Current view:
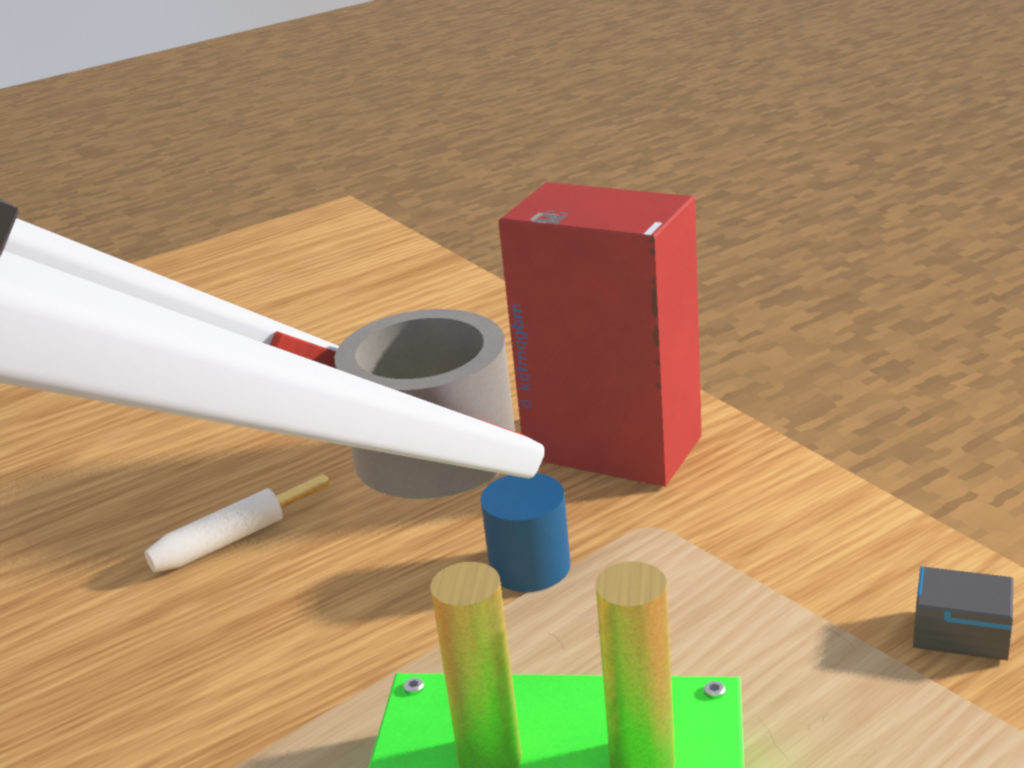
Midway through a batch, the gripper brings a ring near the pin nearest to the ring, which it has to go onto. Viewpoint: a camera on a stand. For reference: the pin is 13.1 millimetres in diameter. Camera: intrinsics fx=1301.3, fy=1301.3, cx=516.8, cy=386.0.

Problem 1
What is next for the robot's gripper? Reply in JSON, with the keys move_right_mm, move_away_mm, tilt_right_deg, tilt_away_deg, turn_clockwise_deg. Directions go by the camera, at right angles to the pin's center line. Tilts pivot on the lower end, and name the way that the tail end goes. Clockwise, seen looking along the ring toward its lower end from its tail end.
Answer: {"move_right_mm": 2.0, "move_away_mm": 0.9, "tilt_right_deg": 0, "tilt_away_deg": 0, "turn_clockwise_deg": 0}
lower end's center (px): (435, 453)
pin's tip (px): (465, 583)
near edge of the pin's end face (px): (468, 604)
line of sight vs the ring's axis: 58°
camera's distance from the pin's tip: 24.8 cm
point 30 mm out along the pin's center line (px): (446, 448)
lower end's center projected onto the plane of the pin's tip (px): (455, 587)
